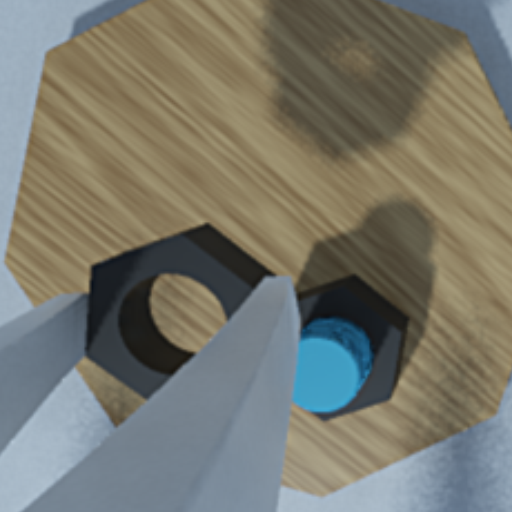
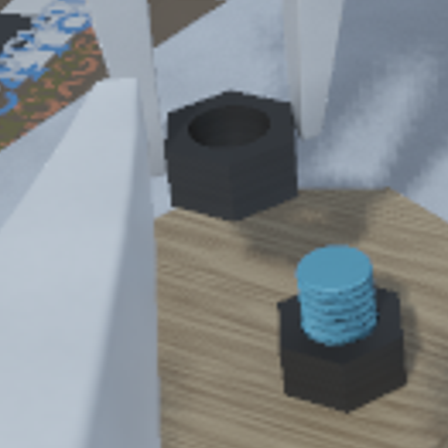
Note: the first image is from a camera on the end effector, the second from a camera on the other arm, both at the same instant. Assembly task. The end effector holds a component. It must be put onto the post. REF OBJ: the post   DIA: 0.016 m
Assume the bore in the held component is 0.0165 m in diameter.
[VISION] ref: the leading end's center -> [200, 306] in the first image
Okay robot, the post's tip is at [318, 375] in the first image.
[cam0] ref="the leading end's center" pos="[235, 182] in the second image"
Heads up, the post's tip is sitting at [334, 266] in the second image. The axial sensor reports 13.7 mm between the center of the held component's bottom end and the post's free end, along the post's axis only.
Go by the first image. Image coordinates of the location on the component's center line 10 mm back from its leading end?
[180, 320]
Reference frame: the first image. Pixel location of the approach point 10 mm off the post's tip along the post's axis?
[306, 391]
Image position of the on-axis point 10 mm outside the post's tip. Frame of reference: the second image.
[330, 226]
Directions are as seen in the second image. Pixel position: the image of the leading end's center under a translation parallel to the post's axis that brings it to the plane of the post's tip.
[242, 237]
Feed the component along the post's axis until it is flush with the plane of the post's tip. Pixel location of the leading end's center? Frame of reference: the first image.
[225, 290]
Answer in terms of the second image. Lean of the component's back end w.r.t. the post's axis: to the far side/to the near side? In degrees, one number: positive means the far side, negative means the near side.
0
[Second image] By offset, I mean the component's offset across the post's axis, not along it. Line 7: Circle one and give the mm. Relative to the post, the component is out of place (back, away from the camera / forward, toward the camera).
Back, away from the camera, 14.2 mm
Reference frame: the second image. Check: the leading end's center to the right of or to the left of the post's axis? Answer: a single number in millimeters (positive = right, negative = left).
-18.0
